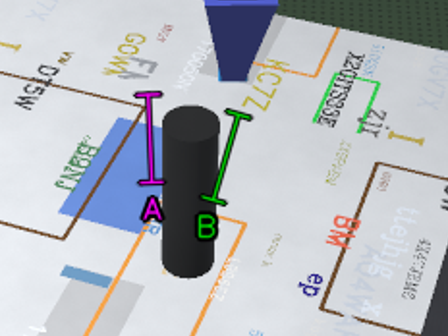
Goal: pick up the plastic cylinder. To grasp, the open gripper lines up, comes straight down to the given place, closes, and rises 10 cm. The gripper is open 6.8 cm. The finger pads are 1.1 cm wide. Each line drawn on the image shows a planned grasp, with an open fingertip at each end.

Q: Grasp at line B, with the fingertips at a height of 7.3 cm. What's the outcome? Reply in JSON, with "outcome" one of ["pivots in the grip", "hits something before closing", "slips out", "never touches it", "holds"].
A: {"outcome": "slips out"}
